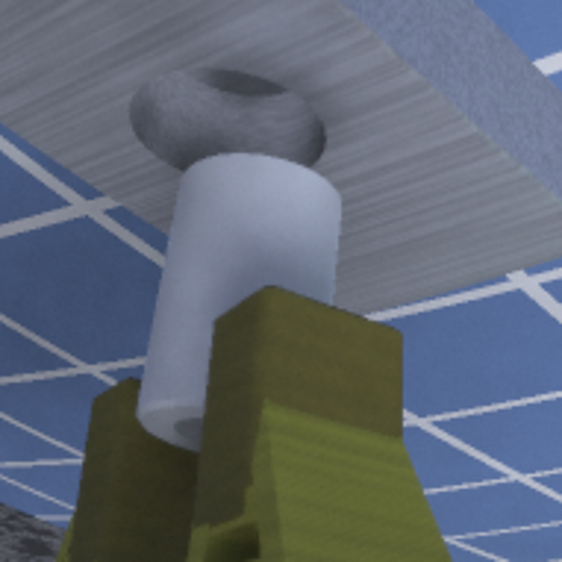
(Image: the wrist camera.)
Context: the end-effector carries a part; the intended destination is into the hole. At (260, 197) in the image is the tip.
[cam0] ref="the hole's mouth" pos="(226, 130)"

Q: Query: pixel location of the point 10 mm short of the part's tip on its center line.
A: (248, 283)
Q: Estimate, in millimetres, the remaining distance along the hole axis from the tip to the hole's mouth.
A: 5.9 mm
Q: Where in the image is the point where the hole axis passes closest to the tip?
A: (218, 177)
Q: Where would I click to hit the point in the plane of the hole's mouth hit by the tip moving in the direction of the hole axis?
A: (267, 150)
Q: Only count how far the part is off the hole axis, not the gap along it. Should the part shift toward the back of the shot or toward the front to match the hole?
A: Toward the front
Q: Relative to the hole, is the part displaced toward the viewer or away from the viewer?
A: Away from the viewer
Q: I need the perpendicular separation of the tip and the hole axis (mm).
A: 5.2
